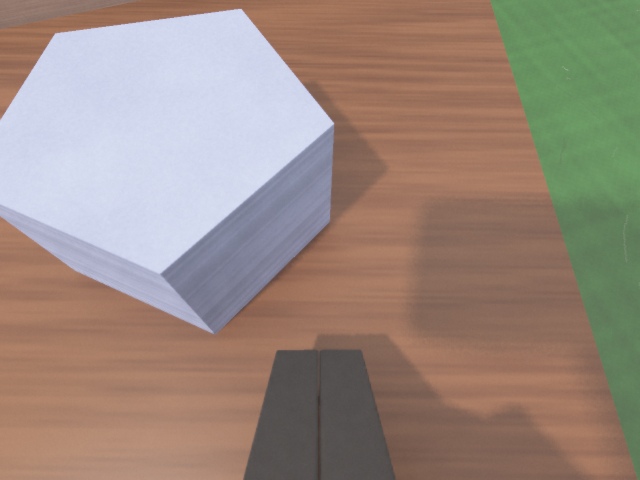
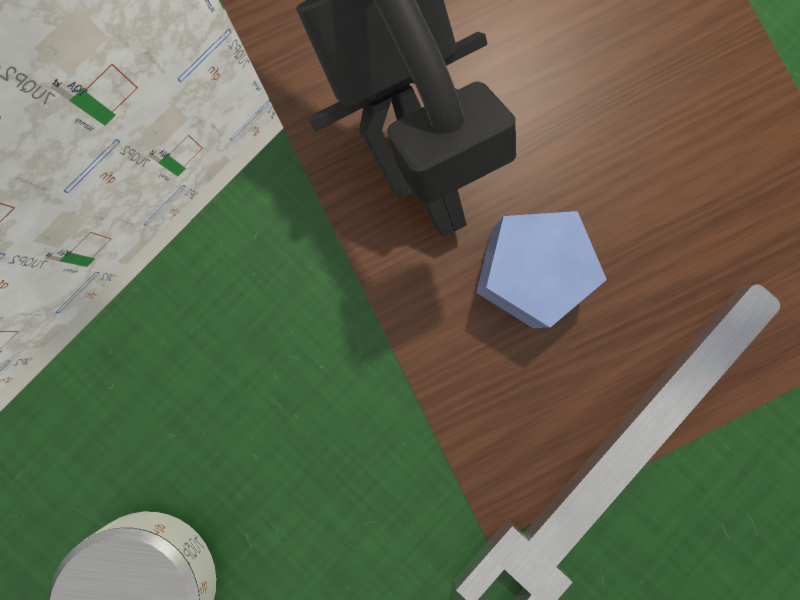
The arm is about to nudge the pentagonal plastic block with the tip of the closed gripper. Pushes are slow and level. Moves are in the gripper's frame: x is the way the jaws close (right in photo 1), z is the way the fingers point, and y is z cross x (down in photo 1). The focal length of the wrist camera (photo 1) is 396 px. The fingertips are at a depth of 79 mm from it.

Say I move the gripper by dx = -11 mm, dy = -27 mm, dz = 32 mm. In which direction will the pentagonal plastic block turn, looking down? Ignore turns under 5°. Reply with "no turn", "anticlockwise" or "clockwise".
anticlockwise
